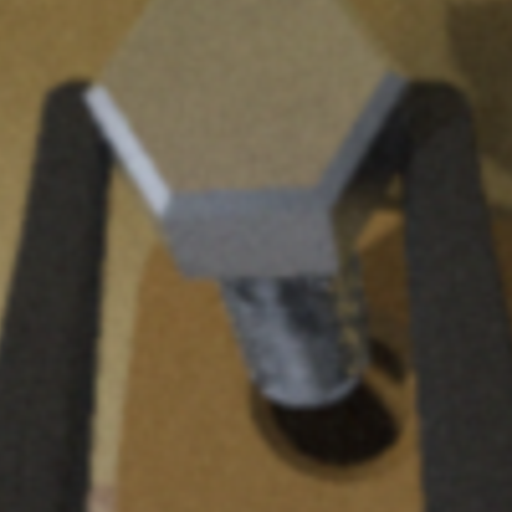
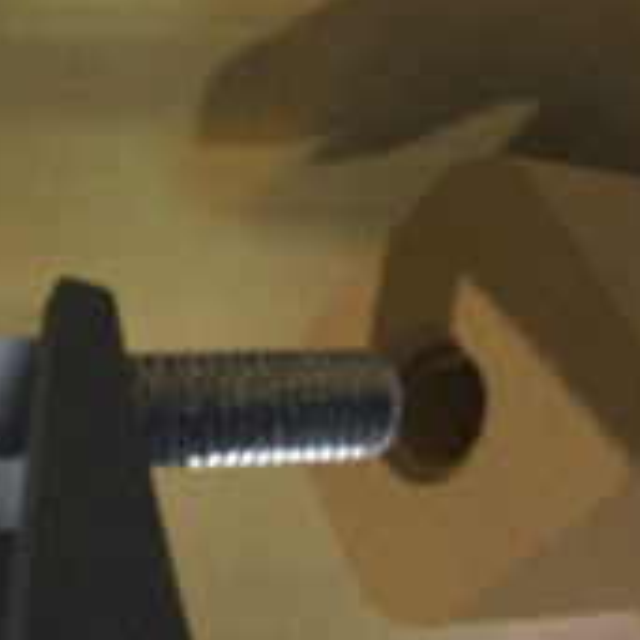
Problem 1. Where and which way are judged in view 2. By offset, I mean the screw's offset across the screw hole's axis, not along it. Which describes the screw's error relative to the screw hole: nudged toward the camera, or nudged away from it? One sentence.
It's nudged away from the camera.
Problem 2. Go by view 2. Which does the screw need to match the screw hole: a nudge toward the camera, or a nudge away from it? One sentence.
It needs a nudge toward the camera.
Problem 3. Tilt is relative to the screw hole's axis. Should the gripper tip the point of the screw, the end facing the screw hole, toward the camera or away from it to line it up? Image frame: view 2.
Away from it
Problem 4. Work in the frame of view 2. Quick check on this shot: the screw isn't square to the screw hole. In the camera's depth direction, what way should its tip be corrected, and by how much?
Away from the camera, 6°
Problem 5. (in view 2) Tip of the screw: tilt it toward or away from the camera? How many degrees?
Away, 6°
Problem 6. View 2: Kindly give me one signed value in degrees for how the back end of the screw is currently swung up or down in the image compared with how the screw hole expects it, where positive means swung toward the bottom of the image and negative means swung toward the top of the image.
+3°
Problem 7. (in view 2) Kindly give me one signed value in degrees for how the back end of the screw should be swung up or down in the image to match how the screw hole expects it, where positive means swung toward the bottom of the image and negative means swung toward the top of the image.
-3°
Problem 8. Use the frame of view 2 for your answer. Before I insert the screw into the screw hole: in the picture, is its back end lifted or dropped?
Dropped
